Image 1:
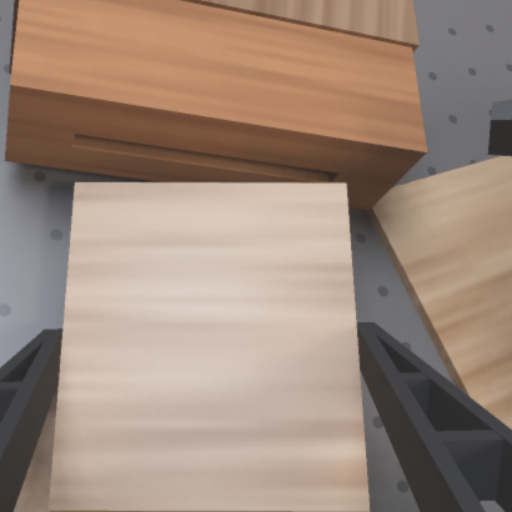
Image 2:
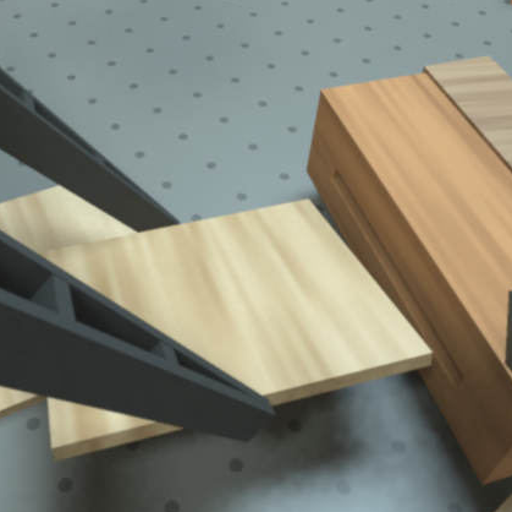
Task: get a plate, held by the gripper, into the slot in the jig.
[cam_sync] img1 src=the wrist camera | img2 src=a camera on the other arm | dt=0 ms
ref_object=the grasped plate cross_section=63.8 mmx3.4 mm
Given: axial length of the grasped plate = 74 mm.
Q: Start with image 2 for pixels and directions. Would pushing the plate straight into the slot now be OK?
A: Not yet. Turn the plate 16 degrees clockwise, as seen from its rear end. Then push it straight in.
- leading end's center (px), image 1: (210, 185)
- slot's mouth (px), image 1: (209, 160)
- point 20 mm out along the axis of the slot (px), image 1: (211, 234)
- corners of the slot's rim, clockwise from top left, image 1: (74, 134), (337, 173), (329, 183), (72, 146)
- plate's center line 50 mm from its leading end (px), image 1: (209, 392)
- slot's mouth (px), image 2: (387, 263)
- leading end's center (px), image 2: (360, 268)
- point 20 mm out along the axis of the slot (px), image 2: (309, 280)
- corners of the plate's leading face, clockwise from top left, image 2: (308, 198), (433, 352), (431, 364), (308, 209)
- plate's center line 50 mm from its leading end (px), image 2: (153, 314)
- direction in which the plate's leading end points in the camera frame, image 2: [0.97, -0.19, 0.18]
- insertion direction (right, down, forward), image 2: [0.96, -0.18, 0.20]
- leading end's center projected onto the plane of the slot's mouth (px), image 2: (387, 262)
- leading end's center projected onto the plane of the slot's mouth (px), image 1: (210, 159)
